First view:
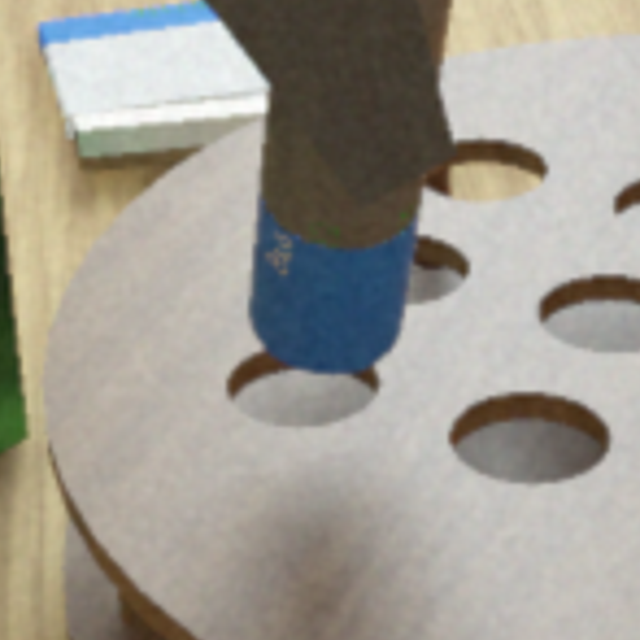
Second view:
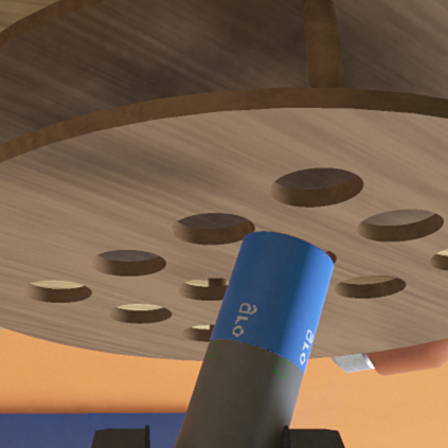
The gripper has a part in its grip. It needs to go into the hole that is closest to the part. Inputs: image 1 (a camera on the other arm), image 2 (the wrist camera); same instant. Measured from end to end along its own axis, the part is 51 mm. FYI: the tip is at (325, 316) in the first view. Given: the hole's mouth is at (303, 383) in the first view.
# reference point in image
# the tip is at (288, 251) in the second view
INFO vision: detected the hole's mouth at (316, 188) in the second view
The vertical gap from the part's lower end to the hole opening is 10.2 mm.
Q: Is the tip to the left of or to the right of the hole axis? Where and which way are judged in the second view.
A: Left
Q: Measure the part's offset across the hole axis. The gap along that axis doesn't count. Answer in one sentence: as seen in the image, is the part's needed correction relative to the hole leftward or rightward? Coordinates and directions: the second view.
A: Its needed correction is rightward.
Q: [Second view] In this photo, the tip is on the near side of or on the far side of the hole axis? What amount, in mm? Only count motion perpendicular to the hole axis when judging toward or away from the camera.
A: 0 mm
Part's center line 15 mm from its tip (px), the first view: (338, 207)
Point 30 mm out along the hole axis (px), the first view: (288, 103)
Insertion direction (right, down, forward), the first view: [0.07, 0.91, 0.42]
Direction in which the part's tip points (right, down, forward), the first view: [-0.04, 0.73, 0.69]
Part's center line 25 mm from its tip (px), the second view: (240, 410)
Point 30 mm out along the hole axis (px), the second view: (334, 380)
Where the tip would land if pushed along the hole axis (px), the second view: (283, 191)
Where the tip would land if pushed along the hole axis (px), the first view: (329, 409)
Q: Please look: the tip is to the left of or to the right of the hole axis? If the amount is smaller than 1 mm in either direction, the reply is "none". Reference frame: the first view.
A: Right
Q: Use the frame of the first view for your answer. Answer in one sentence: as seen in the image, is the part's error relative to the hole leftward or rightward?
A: Its error is rightward.
